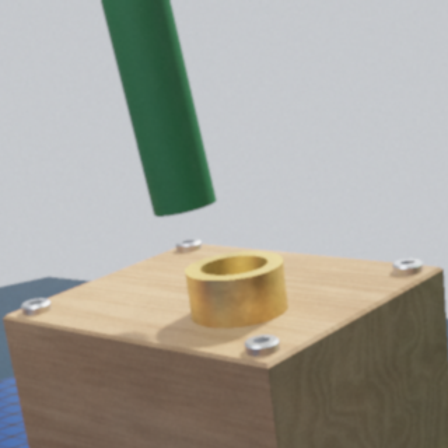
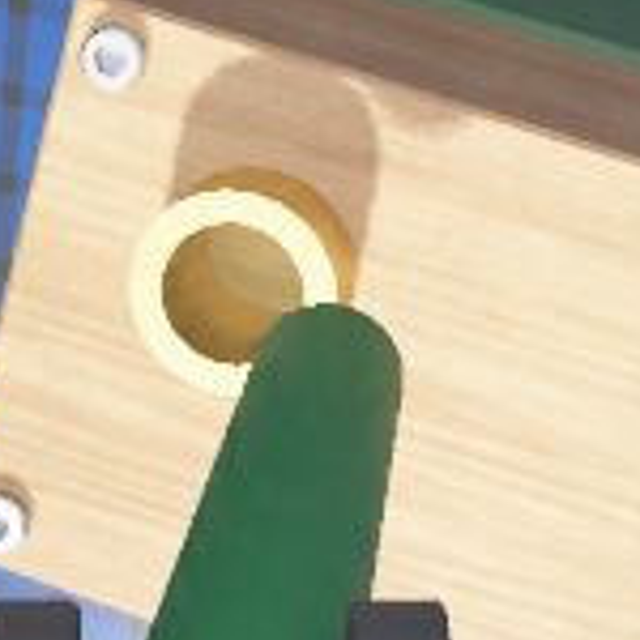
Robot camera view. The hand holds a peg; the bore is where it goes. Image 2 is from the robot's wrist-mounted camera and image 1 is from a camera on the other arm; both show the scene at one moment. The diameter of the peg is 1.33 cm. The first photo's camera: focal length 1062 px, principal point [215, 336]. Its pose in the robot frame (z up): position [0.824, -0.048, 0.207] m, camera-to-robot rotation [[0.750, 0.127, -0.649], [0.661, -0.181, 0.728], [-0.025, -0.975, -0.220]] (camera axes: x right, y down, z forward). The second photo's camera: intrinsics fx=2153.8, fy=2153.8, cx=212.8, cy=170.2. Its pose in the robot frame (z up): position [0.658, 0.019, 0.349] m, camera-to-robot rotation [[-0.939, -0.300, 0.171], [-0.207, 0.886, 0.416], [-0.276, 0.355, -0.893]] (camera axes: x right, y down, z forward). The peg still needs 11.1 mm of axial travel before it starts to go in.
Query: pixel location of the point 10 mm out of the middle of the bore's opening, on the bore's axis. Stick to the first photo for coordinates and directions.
[227, 216]

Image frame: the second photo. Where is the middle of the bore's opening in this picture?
[232, 294]

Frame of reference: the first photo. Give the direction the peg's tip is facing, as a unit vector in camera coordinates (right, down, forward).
[0.22, 0.93, 0.28]

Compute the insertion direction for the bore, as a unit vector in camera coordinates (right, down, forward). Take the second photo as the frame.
[0.24, -0.22, 0.95]

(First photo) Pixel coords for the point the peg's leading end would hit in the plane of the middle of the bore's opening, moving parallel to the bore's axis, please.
[192, 259]

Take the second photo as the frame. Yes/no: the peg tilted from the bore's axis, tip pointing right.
No

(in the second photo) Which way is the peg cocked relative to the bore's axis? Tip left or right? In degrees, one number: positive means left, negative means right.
+6

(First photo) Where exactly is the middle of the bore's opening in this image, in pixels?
[233, 265]

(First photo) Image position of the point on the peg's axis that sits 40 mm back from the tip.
[137, 8]

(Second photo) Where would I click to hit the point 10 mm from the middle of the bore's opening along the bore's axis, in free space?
[206, 325]

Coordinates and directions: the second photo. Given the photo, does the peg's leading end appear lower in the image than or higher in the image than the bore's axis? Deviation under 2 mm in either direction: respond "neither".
Lower

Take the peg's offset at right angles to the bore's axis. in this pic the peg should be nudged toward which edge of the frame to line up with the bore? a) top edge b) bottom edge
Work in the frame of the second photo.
a

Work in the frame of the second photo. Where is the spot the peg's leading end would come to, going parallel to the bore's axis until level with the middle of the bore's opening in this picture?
[351, 339]

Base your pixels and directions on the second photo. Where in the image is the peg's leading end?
[328, 376]

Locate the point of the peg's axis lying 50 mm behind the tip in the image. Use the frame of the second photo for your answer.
[264, 615]

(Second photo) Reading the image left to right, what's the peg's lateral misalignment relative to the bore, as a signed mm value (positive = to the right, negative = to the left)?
+11.2 mm

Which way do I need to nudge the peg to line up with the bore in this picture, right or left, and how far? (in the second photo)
Left, 11.2 mm

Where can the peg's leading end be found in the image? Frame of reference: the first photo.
[185, 207]

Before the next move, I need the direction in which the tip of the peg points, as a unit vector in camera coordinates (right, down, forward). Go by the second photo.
[0.13, -0.22, 0.97]

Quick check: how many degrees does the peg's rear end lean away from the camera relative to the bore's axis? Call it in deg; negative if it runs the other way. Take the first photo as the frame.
+3
